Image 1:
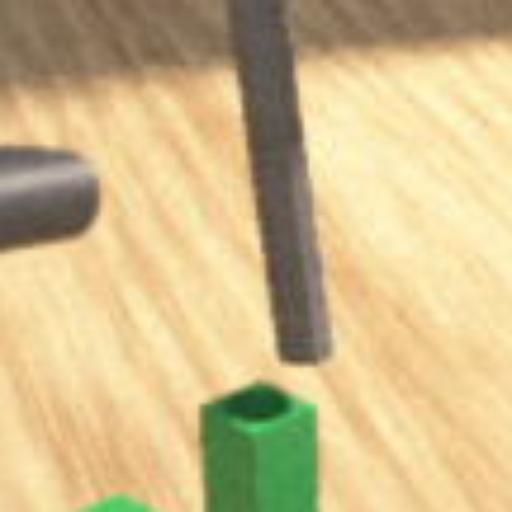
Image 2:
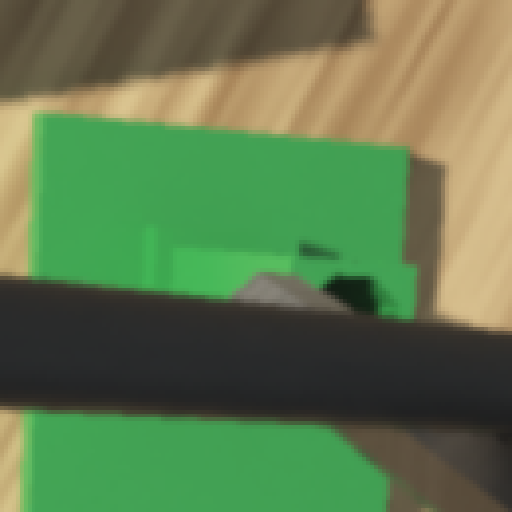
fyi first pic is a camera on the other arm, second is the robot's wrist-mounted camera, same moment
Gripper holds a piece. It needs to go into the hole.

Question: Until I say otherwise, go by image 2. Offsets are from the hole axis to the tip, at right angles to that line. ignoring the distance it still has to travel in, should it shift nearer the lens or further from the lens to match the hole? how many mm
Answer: further from the lens, 9.1 mm
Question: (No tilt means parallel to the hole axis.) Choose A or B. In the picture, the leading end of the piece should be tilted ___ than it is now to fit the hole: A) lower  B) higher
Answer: A
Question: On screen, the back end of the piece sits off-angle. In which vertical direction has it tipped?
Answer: Down
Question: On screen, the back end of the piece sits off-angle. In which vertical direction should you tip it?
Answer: Up
